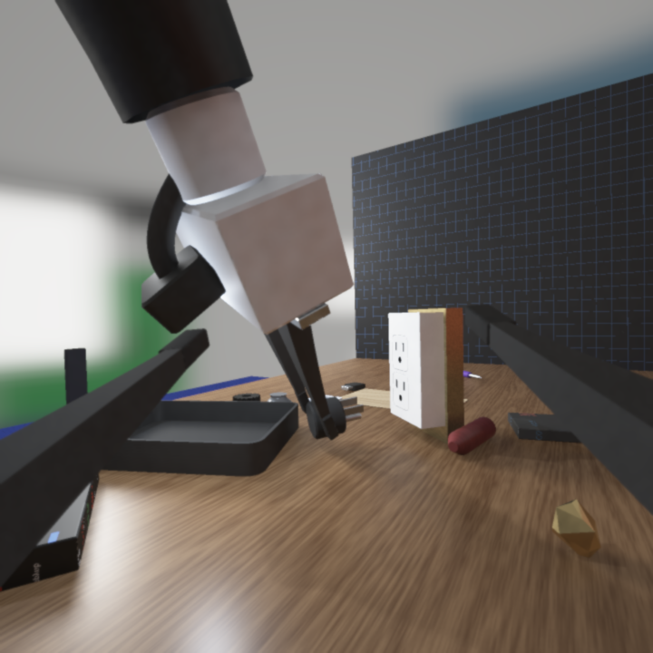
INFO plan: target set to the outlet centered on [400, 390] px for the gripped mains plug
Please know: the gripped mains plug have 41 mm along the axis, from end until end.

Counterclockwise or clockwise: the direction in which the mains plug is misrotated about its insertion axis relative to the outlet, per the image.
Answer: clockwise
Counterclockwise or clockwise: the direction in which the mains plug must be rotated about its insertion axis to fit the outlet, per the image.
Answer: counterclockwise
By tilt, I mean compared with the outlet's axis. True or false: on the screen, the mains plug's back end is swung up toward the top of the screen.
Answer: False
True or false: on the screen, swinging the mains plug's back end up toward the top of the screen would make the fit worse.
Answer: False
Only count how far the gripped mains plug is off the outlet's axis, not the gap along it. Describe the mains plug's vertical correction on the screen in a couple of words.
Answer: Move it up
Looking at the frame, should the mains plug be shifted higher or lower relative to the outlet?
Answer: Higher
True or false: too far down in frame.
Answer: True
